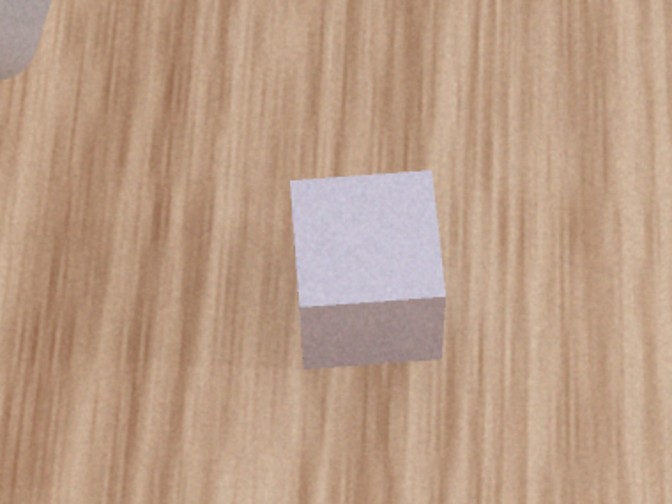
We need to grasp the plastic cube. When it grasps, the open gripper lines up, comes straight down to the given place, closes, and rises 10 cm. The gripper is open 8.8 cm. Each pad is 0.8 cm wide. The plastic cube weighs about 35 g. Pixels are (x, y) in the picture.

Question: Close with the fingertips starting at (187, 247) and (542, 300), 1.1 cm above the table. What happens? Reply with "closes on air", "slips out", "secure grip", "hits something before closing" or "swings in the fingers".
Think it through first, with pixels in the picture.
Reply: Way in: clear.
The fingers overlap it by 2.3 cm from their tips.
Width at the pads: 3.6 cm
Once gripped, the pads press on it about 15° from head-on.
Weight: about 35 g
Center of mass: (366, 271), 0.2 cm horizontally from the middle of where it's gripped
The pads can hold that.
Answer: secure grip
